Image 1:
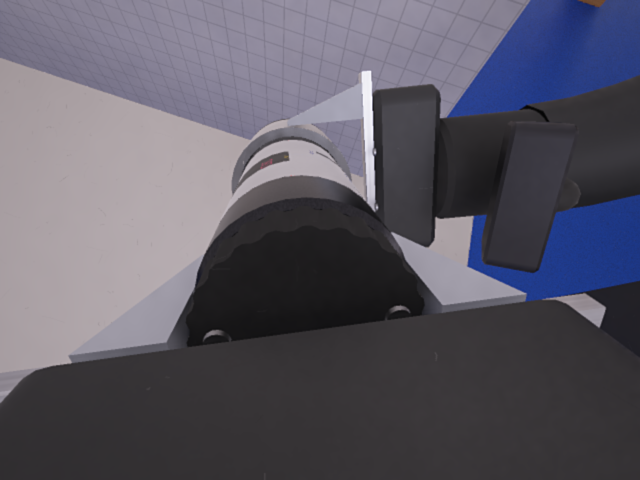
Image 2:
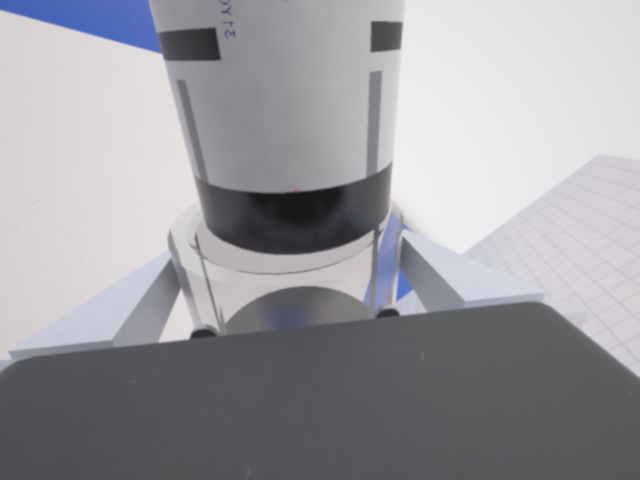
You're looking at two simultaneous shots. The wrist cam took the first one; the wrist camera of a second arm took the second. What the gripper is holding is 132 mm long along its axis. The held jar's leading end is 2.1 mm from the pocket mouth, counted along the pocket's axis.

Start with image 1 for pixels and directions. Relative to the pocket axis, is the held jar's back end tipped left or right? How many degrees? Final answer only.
Right, 0.7°

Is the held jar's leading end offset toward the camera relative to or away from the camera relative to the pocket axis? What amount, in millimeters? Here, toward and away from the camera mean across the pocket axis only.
Toward, 3.5 mm

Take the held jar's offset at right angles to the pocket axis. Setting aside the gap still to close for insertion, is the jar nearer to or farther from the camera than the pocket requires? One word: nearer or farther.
nearer

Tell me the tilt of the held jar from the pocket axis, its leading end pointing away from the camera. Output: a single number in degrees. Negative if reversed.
-0.1

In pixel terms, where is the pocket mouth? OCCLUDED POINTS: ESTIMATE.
(292, 189)

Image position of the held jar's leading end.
(292, 185)

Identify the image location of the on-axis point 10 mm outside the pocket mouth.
(293, 194)

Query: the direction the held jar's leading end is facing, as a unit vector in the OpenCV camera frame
[-0.11, -0.39, 0.91]

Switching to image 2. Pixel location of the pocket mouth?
(287, 214)

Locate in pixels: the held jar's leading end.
(298, 207)

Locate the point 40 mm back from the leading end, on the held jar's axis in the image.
(286, 68)

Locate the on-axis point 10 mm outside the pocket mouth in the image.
(285, 185)

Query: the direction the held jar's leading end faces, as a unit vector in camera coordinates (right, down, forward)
[0.04, 0.86, 0.51]

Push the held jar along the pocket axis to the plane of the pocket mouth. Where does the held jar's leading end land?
(298, 213)

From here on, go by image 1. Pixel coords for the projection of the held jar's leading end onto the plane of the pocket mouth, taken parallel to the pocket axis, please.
(292, 184)

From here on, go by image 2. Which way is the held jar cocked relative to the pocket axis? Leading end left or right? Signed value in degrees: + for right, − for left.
0.1

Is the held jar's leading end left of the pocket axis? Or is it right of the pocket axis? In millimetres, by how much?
Right, 3.5 mm

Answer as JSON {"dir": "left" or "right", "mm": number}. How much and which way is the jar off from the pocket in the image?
{"dir": "right", "mm": 3.5}
